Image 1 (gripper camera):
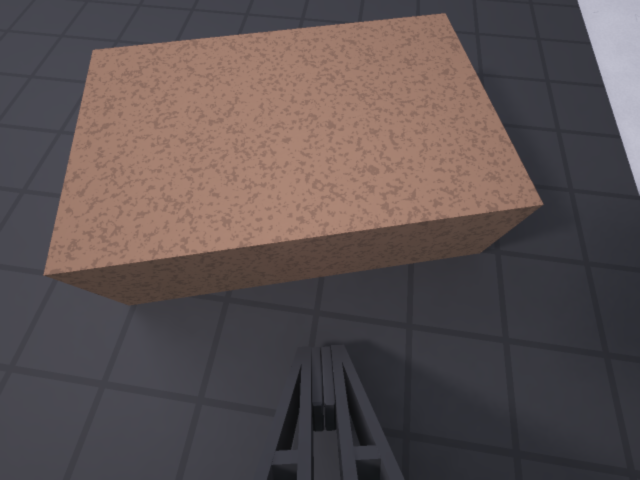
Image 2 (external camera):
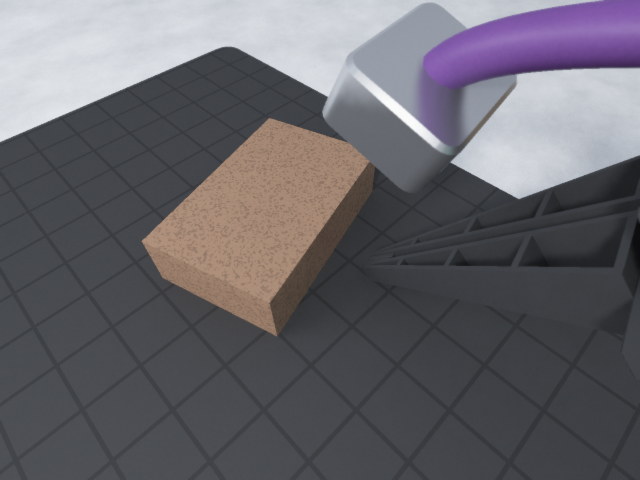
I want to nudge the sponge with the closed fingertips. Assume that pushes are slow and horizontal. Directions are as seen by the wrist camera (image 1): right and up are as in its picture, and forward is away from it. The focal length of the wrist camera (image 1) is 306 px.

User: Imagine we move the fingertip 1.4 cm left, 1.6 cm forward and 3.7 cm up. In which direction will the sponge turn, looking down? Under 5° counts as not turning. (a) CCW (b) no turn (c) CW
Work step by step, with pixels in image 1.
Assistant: The push goes from (321, 359) to (277, 220).
In image 1, it goes mostly up.
The center of mass is at (292, 154). Projected to the push's height, it's at (295, 175).
The push's line passes left of the center of mass.
Pushing up, left of the center of mass, turns it clockwise.
Answer: c

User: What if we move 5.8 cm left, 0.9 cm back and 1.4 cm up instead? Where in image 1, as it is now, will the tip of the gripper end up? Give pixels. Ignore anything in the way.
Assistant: (70, 312)

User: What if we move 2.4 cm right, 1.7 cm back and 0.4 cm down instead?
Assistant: (435, 410)

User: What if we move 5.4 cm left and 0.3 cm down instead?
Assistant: (115, 371)
